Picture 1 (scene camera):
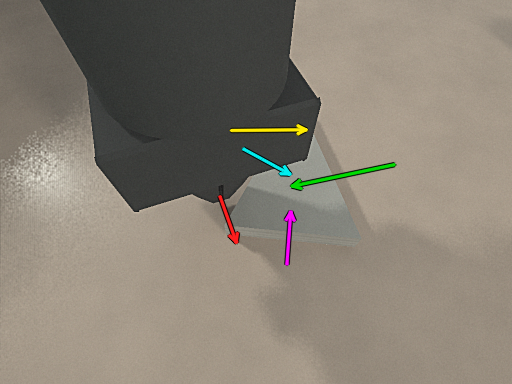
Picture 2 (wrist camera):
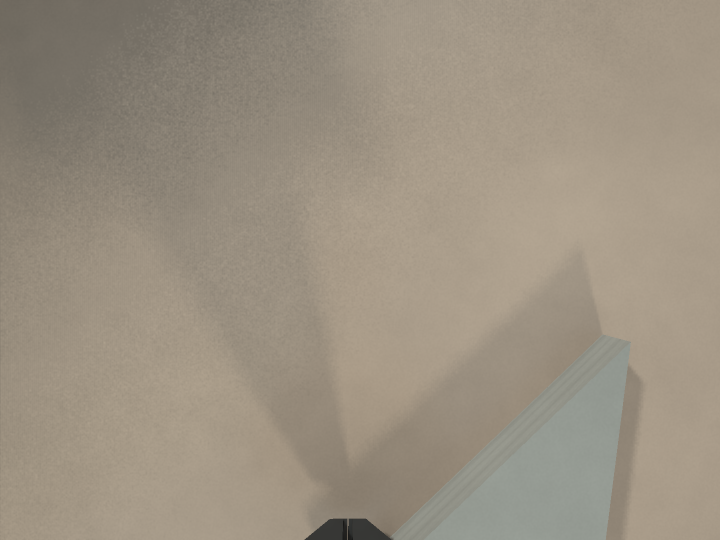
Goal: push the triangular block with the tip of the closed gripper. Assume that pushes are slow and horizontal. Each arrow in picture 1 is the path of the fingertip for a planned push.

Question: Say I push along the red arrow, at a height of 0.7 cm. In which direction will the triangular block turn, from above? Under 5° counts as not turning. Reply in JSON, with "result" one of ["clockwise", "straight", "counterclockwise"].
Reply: {"result": "counterclockwise"}
